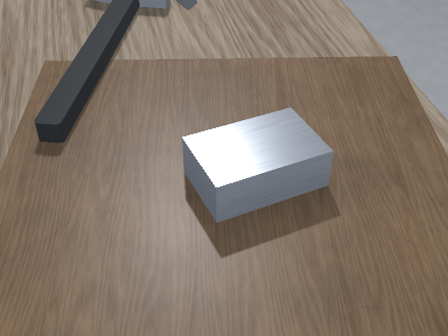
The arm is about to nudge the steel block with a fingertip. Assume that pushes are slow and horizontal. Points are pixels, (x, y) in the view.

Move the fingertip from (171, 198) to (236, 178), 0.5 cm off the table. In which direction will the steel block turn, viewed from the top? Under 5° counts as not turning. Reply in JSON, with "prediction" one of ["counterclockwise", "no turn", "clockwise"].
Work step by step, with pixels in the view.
In the view, it goes mostly right.
The center of mass is at (255, 161). Projected to the push's height, it's at (255, 172).
The push's line passes through the center of mass.
Pushing right, through the center of mass, slides it with almost no turn.
Answer: {"prediction": "no turn"}
